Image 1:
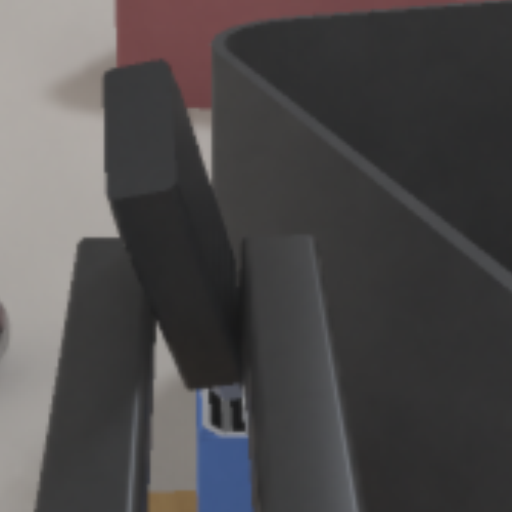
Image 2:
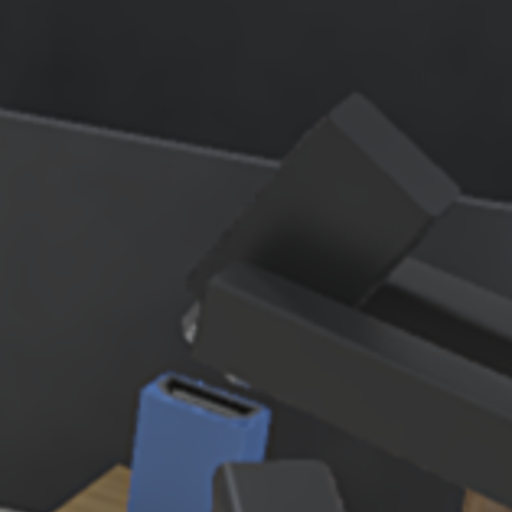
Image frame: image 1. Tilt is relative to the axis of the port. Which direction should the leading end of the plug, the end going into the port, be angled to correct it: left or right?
left
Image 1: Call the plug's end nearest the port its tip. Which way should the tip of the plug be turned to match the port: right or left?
Left
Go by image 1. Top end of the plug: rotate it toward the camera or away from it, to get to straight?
Away
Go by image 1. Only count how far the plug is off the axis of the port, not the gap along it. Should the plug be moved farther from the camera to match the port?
Yes
